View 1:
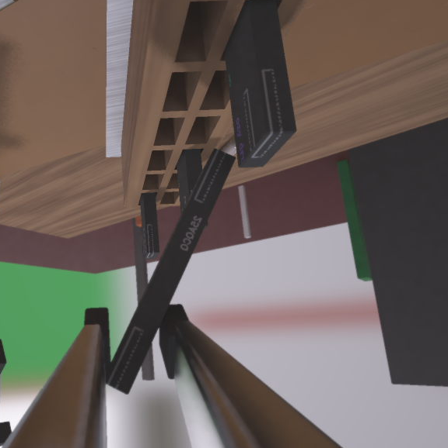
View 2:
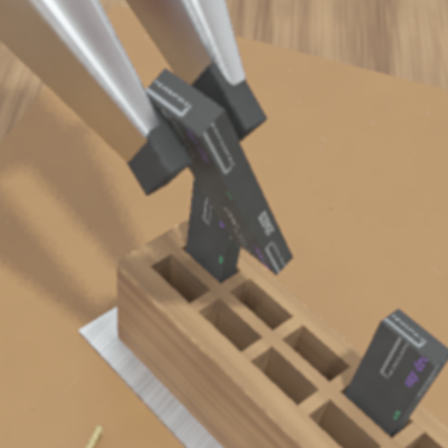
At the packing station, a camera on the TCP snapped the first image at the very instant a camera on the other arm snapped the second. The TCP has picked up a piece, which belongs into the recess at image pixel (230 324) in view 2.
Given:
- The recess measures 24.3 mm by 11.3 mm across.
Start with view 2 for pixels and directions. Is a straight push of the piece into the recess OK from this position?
Not yet. Swing the piece's rear end 18° right and 23° to the far side, pivoting on its tip. Shift the piece 5.7 mm left and 9.4 mm to the near side. Then slide it straight in.
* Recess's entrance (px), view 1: (180, 93)
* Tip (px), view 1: (216, 166)
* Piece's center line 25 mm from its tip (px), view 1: (191, 221)
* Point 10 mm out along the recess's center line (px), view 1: (182, 115)
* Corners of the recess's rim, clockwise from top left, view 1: (172, 72), (202, 71), (187, 110), (162, 111)
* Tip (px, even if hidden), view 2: (263, 249)
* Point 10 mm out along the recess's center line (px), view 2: (233, 308)
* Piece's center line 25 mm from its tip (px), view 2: (246, 218)
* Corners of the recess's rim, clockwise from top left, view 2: (197, 311), (219, 297), (263, 337), (241, 352)
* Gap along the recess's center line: 33.0 mm
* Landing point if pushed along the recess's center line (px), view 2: (249, 308)
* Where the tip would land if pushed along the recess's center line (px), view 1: (208, 90)
